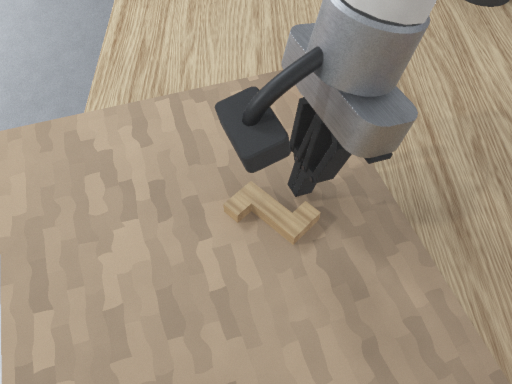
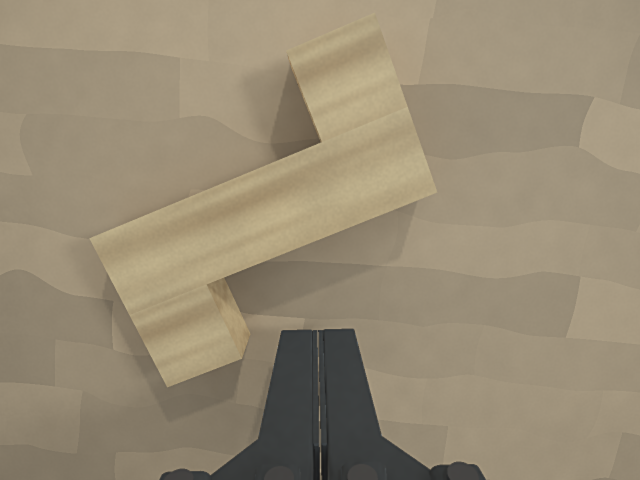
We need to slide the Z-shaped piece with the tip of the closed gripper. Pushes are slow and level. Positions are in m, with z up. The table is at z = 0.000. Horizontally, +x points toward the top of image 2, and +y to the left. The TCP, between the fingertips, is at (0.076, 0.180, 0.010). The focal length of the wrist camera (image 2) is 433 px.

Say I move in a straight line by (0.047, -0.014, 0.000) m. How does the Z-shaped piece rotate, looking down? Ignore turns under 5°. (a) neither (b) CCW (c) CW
b
